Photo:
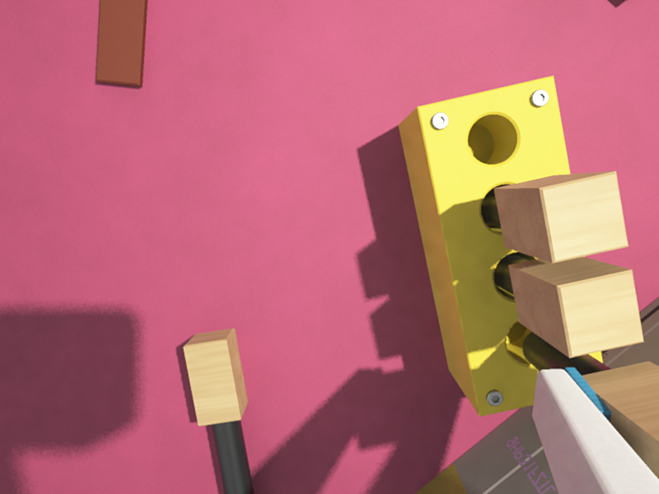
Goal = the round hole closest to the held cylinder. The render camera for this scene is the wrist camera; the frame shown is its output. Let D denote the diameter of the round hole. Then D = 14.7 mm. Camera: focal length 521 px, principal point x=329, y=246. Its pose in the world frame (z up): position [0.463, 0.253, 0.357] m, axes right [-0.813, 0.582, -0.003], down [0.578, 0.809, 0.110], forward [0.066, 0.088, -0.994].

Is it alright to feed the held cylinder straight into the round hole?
Yes. It's lined up and straight, so push it straight in.
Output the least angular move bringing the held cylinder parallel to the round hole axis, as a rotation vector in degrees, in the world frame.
[0, 0, 0]
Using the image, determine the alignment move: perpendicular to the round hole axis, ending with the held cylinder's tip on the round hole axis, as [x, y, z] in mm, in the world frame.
[0.4, 0.7, 0.0]
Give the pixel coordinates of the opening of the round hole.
x=531, y=341
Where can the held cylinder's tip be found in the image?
x=541, y=346
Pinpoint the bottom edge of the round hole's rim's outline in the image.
x=530, y=365
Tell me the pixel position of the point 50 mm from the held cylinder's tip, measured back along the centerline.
x=644, y=424
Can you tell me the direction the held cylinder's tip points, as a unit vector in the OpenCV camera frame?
[0.00, -0.11, 0.99]
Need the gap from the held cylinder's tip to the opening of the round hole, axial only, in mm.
7.8 mm
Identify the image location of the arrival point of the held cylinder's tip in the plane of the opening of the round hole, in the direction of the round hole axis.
x=531, y=339
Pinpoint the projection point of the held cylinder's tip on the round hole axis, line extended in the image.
x=541, y=349
